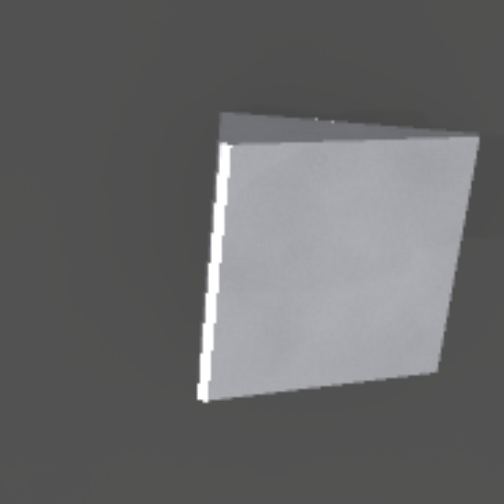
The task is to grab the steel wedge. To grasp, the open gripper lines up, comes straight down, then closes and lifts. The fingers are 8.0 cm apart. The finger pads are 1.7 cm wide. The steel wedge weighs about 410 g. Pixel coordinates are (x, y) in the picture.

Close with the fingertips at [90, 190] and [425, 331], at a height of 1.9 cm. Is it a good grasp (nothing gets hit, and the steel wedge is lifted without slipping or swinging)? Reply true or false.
false
